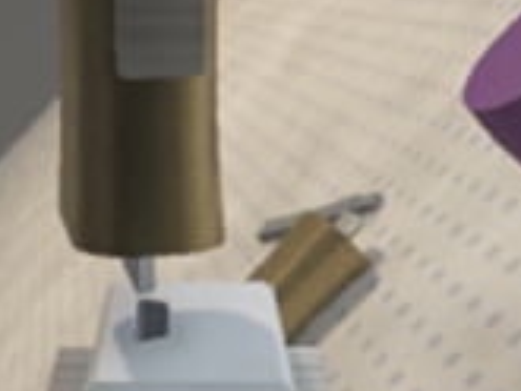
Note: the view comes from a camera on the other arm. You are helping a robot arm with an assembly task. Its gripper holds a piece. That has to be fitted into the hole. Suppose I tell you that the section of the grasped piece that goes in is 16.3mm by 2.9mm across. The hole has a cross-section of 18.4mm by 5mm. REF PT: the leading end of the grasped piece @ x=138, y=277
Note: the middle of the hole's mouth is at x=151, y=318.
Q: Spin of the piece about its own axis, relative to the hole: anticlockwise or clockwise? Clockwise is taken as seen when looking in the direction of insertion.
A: Anticlockwise
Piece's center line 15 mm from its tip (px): x=136, y=178
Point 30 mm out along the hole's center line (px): x=148, y=118
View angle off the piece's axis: 72°
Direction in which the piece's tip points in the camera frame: [0.00, 0.93, 0.36]
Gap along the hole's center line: 6.4 mm
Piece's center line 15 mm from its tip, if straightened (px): x=136, y=178
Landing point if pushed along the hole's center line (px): x=139, y=318
